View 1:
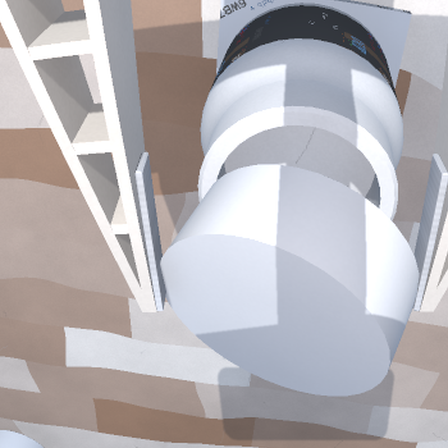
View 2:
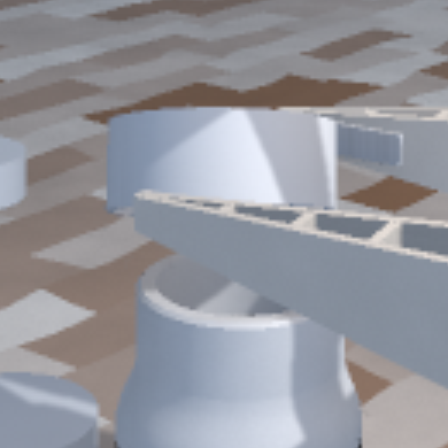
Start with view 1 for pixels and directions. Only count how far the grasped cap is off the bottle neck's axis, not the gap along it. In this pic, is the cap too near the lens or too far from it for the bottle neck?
Too far
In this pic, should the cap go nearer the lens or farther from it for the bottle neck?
Nearer
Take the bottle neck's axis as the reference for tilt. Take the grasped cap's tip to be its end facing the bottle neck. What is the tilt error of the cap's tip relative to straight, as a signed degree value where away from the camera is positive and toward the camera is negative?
-13.6°
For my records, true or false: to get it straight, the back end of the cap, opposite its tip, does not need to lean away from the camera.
True
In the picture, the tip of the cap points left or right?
right
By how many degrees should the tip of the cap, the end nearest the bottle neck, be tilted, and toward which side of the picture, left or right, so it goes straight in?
19.9° to the left
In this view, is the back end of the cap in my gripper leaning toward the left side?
Yes
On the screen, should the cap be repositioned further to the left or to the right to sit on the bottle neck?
It should be repositioned further to the left.
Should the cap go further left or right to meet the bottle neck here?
left
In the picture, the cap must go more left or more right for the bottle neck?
More left
